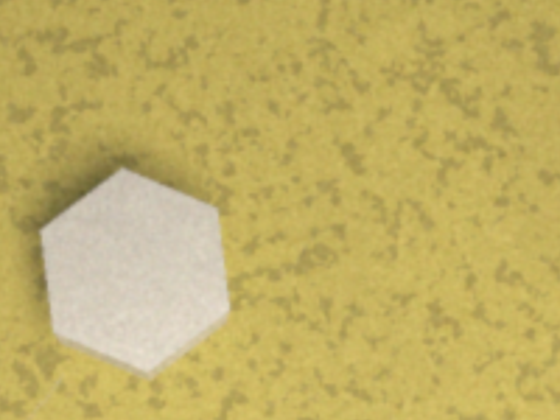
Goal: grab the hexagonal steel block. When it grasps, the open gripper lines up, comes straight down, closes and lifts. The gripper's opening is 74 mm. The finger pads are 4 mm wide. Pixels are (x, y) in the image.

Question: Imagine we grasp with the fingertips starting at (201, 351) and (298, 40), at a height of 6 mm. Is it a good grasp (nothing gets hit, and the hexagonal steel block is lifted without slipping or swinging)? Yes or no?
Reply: No
